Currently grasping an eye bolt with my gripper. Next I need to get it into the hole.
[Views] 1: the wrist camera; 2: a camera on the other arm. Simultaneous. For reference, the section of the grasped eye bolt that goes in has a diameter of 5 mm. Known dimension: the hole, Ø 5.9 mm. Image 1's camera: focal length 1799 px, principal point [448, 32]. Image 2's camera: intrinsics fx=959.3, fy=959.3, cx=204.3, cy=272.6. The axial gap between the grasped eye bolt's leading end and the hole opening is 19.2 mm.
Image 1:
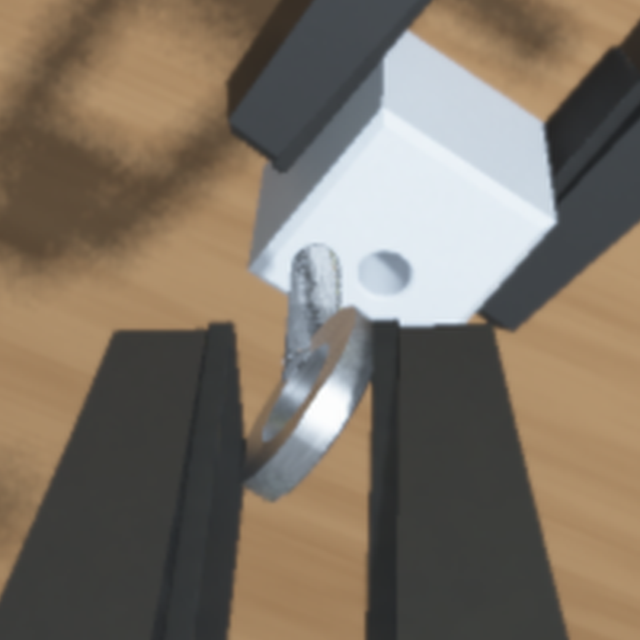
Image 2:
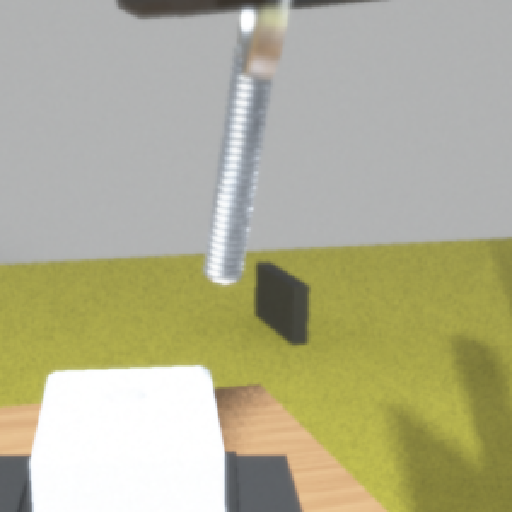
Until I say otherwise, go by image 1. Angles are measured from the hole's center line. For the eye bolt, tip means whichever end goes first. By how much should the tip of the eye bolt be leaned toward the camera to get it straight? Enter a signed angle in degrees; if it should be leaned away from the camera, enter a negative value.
14°
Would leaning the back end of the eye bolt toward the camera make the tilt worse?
Yes
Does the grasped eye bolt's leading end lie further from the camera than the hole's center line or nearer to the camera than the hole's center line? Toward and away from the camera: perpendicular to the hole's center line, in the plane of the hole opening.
nearer
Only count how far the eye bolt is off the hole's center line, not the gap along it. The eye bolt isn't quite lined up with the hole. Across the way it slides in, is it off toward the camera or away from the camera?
toward
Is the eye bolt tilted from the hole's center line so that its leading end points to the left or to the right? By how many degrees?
left, 1°
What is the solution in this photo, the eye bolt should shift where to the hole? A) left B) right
B
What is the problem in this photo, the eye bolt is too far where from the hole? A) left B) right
A
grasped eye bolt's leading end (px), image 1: [316, 266]
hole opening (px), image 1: [384, 275]
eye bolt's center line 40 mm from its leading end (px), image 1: [309, 432]
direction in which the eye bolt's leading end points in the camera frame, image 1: [-0.06, -0.18, 0.98]
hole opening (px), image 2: [125, 393]
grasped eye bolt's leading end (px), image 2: [222, 274]
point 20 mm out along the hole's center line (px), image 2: [119, 254]
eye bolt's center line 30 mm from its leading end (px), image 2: [257, 40]
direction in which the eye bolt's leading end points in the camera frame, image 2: [-0.12, 0.85, 0.51]
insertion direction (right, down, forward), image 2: [0.01, 0.95, 0.32]
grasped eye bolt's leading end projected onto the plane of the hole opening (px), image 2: [223, 412]
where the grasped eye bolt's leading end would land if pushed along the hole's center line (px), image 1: [325, 170]
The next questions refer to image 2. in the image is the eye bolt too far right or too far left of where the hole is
too far right
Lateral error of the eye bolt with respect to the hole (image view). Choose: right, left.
Right
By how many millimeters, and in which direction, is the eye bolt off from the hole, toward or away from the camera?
6.6 mm toward the camera
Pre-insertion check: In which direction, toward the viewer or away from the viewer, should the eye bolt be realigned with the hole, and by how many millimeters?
Away from the viewer, 6.6 mm
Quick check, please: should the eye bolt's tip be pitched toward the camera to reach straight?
Yes
